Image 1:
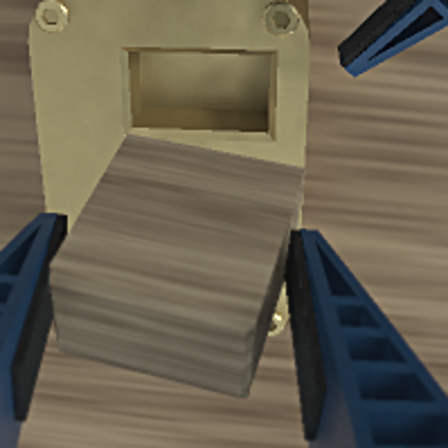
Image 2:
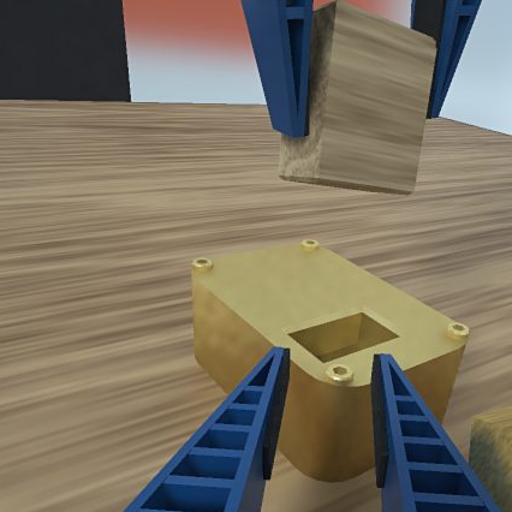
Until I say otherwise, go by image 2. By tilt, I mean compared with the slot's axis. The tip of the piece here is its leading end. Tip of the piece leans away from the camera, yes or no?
No
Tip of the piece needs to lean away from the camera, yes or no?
Yes
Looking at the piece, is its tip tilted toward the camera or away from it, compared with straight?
toward
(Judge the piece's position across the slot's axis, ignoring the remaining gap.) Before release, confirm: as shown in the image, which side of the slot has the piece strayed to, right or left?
Left
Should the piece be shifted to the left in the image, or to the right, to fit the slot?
It should be shifted to the right.
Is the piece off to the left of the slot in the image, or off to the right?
It's off to the left.
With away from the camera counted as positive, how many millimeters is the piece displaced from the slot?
-5.3 mm
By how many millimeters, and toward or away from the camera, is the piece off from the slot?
5.3 mm toward the camera.
